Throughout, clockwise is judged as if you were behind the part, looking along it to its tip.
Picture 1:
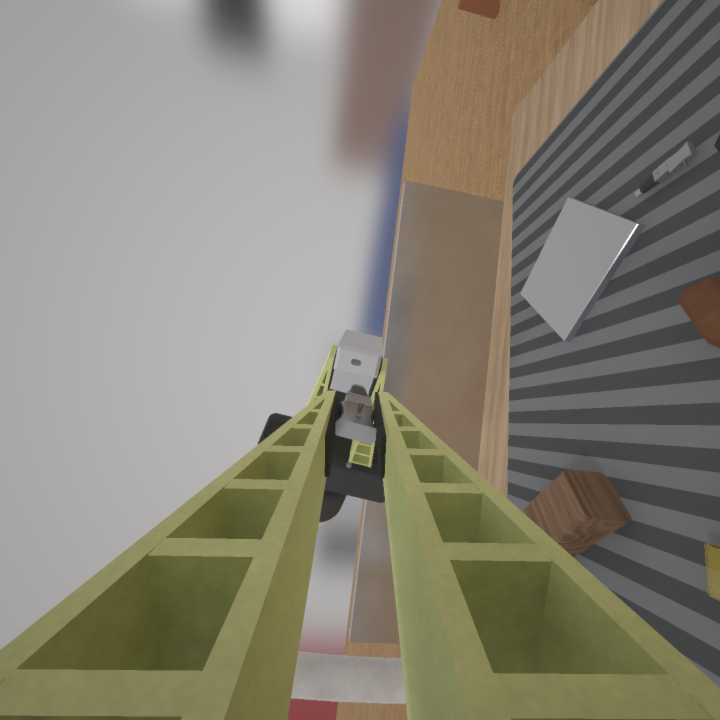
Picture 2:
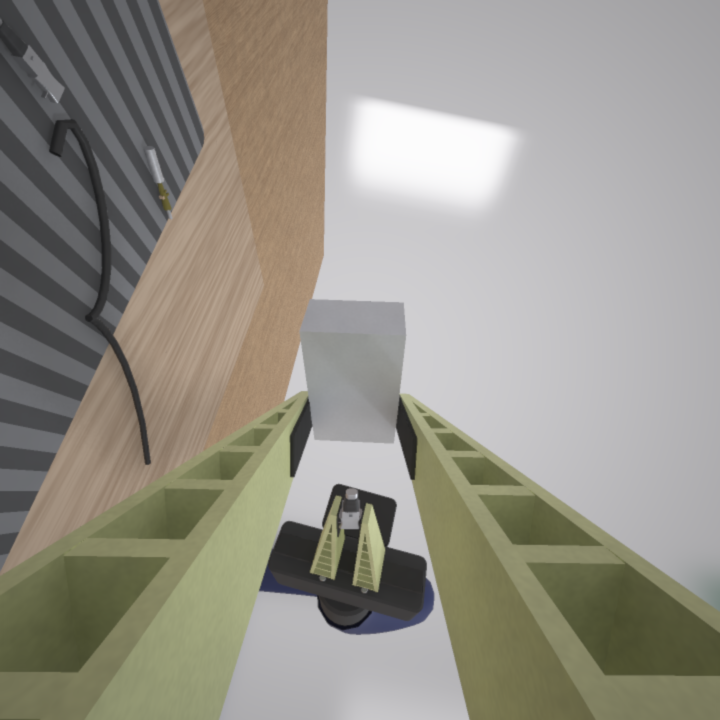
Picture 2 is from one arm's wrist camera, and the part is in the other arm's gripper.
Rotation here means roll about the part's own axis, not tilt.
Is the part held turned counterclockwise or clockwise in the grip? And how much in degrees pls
clockwise, 14 degrees
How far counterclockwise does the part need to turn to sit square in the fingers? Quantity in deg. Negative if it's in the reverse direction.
14
